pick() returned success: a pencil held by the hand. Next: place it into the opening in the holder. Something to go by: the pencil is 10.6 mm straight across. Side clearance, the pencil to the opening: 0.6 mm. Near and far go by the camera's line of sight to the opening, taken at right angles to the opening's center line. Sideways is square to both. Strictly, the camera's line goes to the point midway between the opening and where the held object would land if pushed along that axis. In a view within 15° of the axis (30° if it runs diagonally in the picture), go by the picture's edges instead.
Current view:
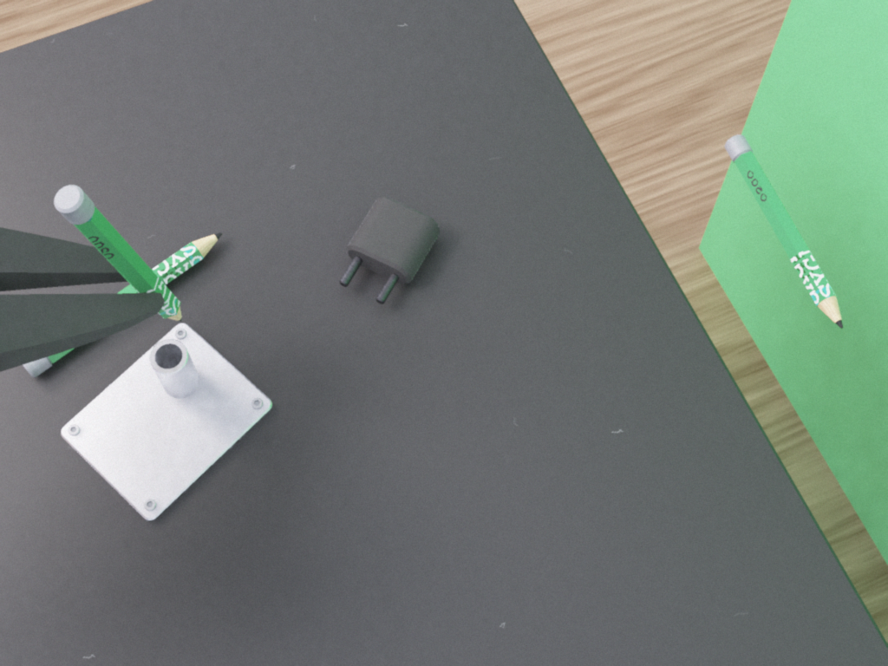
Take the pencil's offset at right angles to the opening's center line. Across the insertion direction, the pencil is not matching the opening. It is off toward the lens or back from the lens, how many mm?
Back from the lens, 3 mm.
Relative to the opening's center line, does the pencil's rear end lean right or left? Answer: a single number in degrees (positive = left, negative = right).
9
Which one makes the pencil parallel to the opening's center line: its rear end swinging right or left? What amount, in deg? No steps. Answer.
Right, 9°
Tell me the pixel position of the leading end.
(180, 320)
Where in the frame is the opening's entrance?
(168, 356)
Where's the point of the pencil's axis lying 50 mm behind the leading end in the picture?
(133, 269)
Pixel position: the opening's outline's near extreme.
(174, 367)
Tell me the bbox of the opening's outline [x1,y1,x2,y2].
[154, 343, 182, 368]
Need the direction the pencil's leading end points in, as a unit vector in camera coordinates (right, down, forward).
[0.17, 0.37, 0.91]
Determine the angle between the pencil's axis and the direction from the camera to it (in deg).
31°
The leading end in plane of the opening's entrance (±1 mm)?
No
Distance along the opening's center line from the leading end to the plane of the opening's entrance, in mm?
19 mm
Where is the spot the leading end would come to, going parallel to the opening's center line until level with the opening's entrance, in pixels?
(189, 339)
